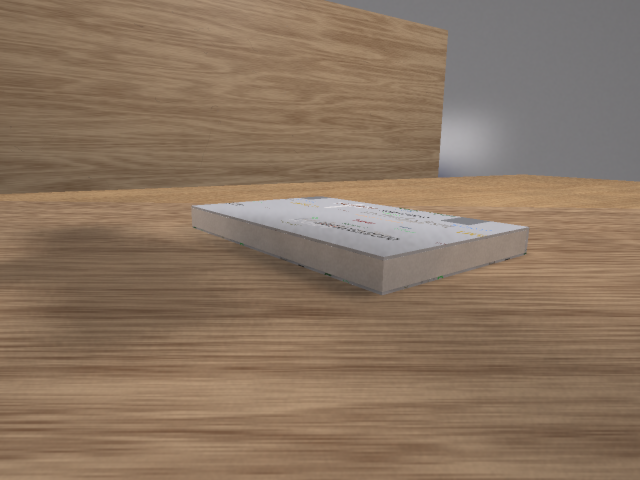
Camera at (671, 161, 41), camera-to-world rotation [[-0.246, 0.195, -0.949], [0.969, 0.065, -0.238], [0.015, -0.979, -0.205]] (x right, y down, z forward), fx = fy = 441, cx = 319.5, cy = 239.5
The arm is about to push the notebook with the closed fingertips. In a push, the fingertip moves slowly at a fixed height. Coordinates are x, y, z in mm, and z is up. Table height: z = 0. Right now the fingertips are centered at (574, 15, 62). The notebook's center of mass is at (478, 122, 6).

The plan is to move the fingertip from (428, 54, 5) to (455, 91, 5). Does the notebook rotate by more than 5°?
No
